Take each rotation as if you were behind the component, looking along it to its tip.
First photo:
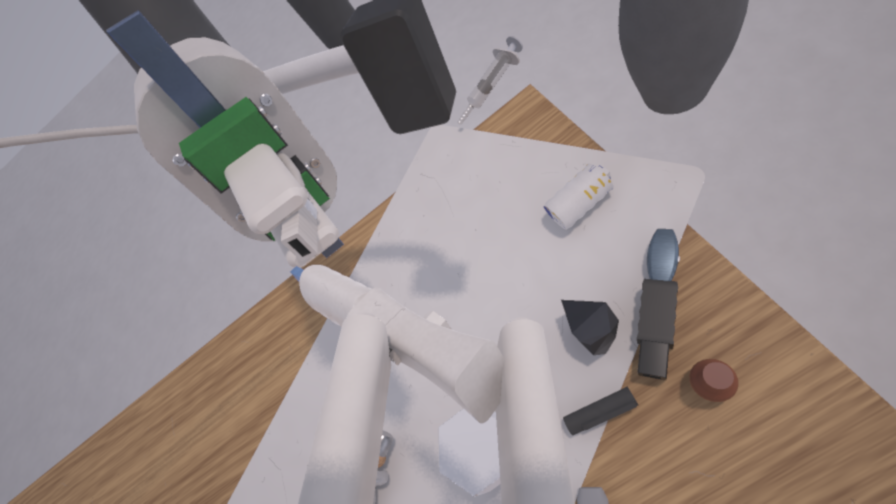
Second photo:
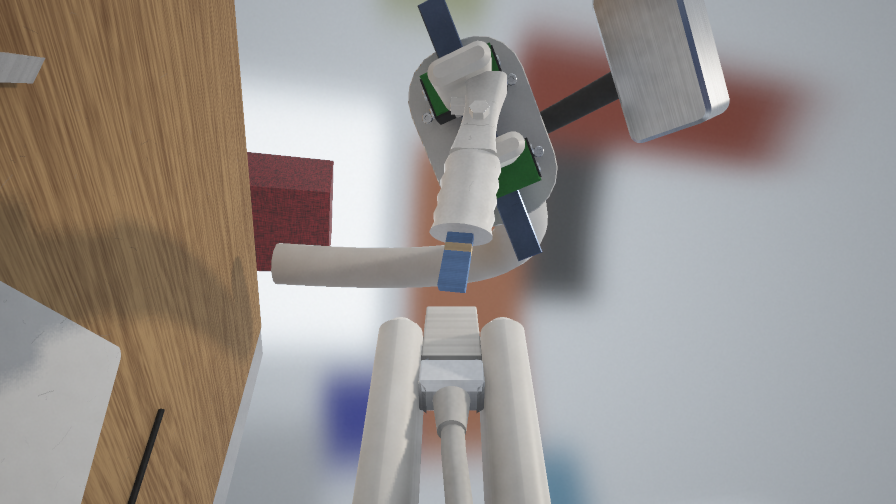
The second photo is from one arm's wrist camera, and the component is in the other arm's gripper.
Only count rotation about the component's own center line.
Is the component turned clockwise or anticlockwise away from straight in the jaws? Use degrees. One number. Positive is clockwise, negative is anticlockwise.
-36
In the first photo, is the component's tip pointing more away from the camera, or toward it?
away
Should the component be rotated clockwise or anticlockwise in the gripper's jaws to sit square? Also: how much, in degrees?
clockwise, 36 degrees
